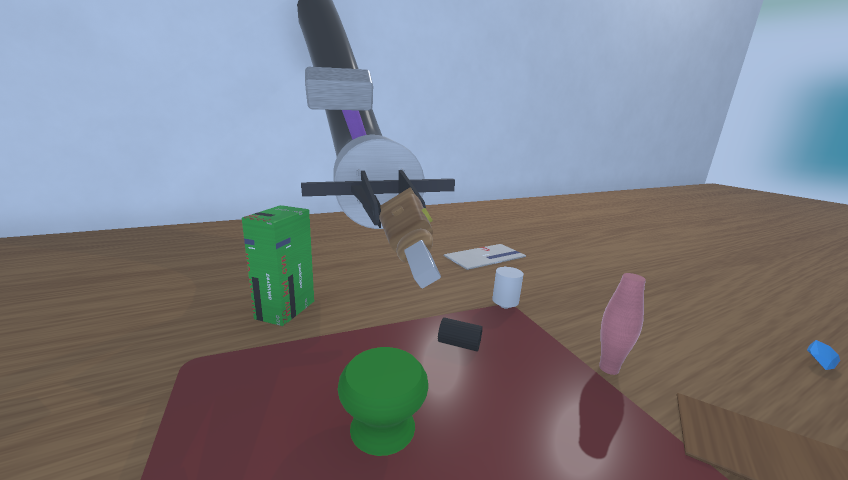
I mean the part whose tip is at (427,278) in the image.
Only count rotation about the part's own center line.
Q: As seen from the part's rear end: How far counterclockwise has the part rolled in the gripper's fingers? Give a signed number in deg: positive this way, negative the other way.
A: -32

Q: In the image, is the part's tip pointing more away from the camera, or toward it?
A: Toward

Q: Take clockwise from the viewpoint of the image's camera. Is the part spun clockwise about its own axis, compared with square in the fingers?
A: No

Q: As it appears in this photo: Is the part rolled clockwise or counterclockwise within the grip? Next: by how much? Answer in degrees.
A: Counterclockwise, 32 deg

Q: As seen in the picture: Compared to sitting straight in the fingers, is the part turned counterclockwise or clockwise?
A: Counterclockwise
